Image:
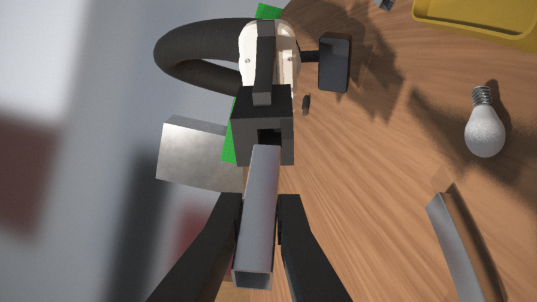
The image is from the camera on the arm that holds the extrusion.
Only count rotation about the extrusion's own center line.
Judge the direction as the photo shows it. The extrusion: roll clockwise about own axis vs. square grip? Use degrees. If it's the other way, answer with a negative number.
0.0

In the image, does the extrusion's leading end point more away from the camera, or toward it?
Away
